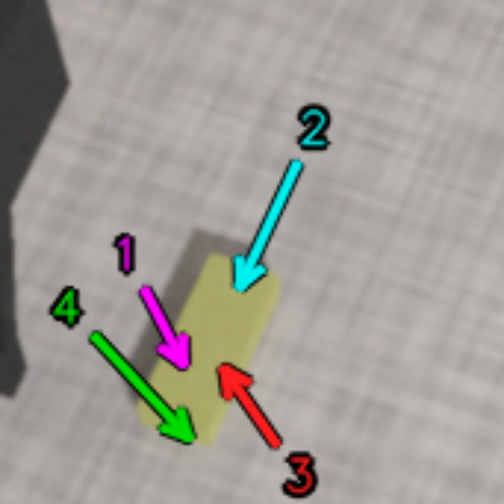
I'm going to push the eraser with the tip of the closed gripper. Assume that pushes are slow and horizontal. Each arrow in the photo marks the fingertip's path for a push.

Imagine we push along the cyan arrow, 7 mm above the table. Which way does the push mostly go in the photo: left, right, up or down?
down

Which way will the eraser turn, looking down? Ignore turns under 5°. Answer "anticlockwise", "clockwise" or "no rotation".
no rotation
